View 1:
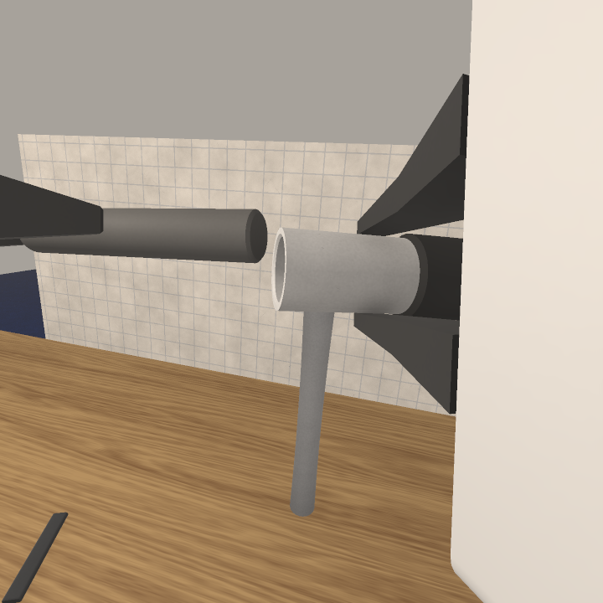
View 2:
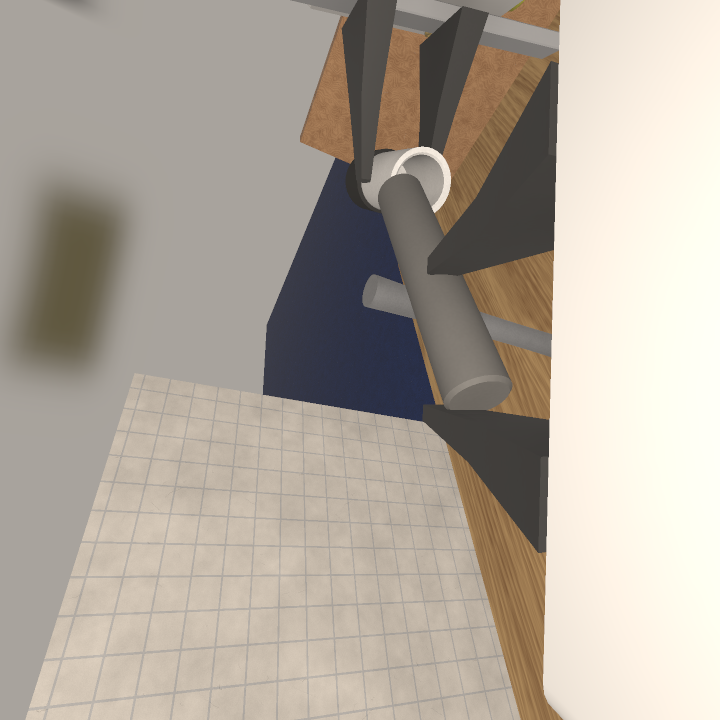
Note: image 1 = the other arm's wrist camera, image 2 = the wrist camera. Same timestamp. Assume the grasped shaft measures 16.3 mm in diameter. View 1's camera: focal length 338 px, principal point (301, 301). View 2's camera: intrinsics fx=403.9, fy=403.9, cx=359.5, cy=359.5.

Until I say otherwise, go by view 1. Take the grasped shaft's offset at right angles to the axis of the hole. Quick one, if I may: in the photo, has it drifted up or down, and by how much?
Up, 9.4 mm

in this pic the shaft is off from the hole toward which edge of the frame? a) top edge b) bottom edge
a

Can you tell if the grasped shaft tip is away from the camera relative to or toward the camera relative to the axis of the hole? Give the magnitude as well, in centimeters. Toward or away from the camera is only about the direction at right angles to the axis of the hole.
away, 0.56 cm

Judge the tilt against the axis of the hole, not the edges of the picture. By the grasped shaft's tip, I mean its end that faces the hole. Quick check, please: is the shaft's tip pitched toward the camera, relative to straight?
Yes

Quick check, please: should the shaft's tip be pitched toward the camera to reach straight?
No
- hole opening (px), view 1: (278, 269)
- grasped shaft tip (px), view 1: (259, 236)
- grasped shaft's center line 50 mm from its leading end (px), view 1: (122, 232)
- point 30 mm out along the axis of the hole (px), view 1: (170, 263)
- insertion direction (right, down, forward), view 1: [0.97, 0.03, 0.24]
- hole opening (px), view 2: (420, 183)
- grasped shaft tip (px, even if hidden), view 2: (399, 194)
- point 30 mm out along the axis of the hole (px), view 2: (459, 185)
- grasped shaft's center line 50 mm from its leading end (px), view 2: (436, 288)
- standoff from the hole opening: 0.54 cm
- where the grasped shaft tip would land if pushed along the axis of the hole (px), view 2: (394, 193)
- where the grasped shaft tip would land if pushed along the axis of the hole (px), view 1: (276, 238)

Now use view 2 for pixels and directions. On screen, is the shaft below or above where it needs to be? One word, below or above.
below

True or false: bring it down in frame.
False

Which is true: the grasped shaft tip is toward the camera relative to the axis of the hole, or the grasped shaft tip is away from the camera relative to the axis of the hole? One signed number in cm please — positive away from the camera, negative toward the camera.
-1.02

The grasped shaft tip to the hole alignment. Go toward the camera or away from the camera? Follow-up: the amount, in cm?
away, 1.02 cm
